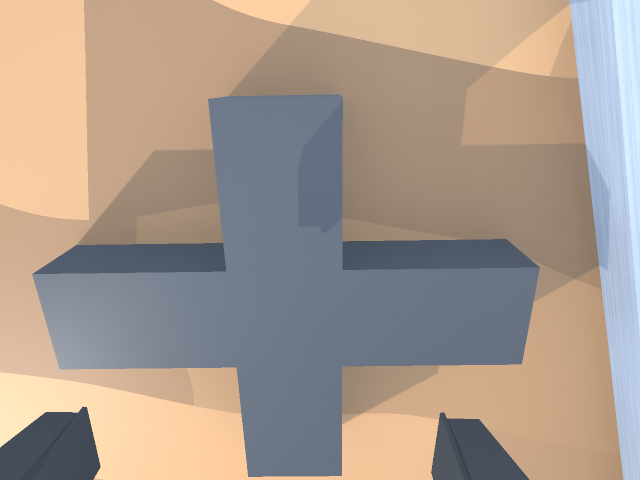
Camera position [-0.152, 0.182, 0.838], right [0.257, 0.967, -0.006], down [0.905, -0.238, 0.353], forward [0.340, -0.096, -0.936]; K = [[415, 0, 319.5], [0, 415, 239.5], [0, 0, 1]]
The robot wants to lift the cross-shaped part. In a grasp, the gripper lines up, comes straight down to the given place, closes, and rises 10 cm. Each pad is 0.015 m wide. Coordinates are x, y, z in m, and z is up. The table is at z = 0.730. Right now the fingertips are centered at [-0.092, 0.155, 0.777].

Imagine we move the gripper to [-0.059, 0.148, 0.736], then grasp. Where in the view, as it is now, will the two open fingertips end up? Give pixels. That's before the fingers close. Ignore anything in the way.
[186, 417] and [396, 420]

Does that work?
Yes.

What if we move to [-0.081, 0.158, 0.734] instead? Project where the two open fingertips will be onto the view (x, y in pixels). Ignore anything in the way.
[194, 348] and [414, 352]

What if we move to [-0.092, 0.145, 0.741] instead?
[129, 339] and [367, 343]

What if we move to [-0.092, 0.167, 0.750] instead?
[195, 341] and [456, 345]
